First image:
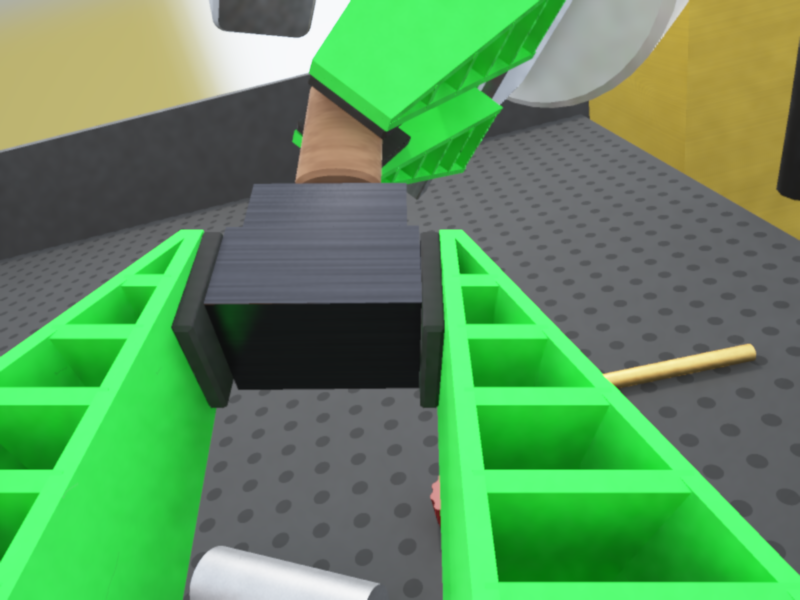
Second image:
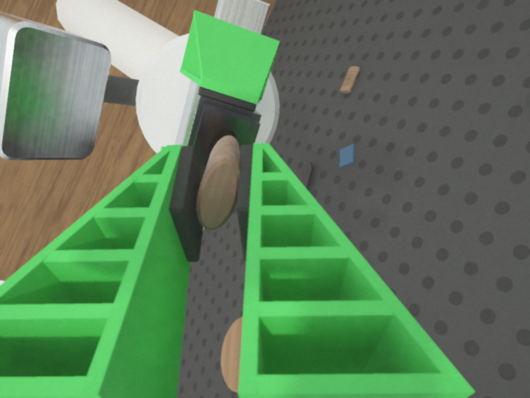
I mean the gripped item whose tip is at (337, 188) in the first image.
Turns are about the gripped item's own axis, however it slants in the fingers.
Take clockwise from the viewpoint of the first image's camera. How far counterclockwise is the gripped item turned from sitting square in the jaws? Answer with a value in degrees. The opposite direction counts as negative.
+19
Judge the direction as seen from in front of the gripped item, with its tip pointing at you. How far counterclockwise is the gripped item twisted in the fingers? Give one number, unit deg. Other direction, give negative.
+19
